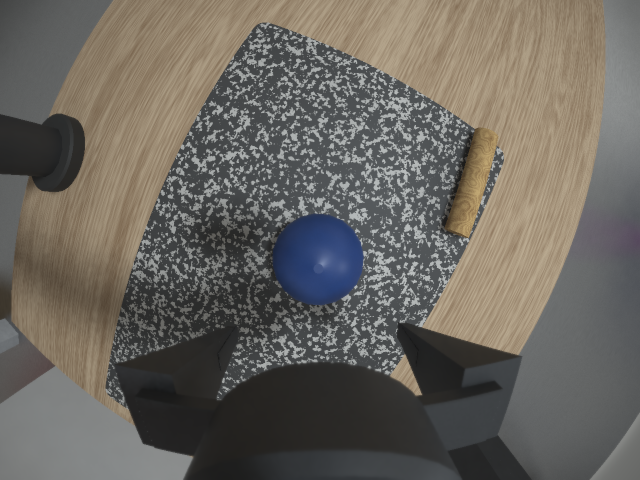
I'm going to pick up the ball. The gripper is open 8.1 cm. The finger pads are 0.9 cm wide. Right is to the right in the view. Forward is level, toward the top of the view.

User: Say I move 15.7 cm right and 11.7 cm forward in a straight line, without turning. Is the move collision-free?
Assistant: Yes
